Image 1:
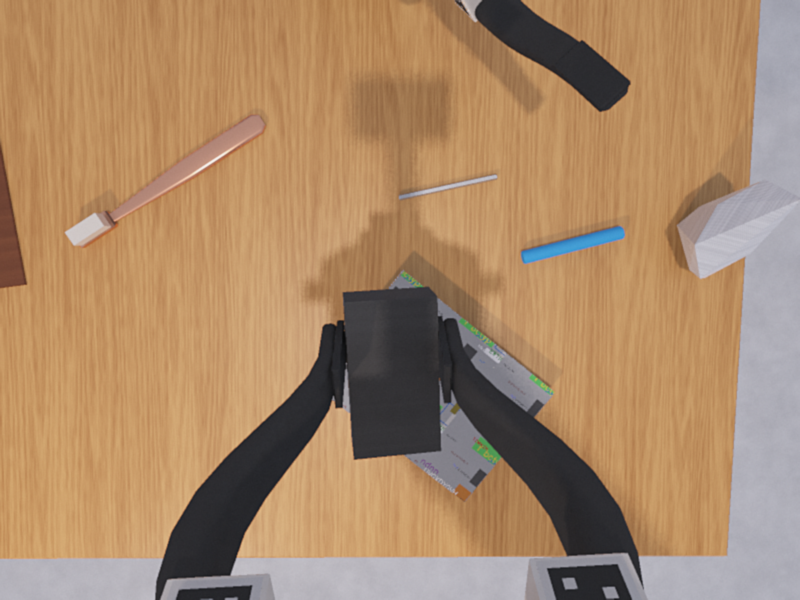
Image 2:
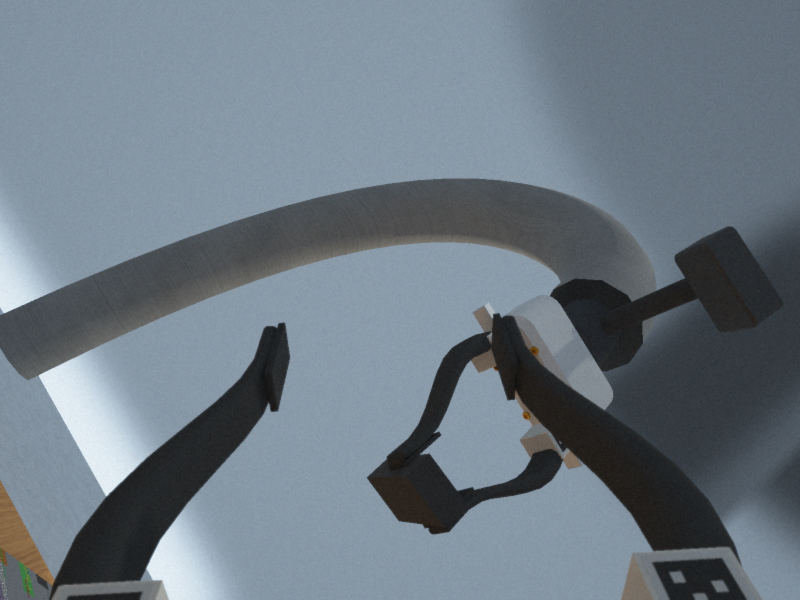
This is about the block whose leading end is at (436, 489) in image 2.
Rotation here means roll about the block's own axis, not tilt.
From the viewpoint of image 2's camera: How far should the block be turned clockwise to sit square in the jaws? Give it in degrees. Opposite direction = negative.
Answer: +5.9
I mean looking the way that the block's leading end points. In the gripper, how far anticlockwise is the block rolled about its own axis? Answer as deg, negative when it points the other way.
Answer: -5.9
